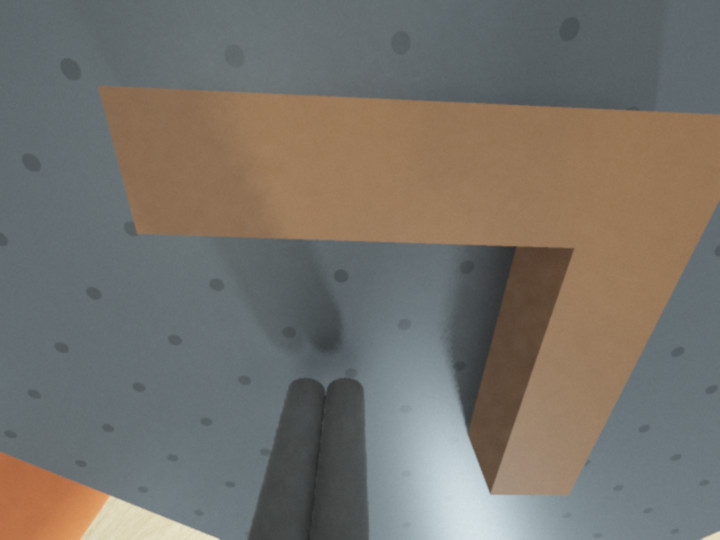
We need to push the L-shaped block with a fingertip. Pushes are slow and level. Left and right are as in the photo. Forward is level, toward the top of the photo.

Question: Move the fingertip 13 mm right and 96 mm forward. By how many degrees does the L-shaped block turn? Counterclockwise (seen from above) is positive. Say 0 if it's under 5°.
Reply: -24
